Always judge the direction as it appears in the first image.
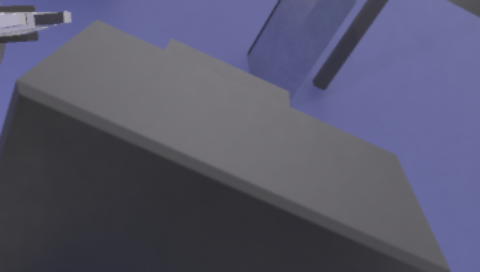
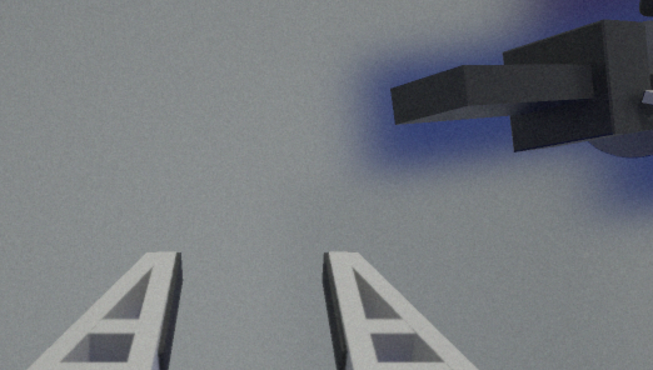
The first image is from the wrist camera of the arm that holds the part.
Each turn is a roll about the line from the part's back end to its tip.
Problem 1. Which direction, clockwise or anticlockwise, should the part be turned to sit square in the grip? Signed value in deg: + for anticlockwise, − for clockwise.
+22.3
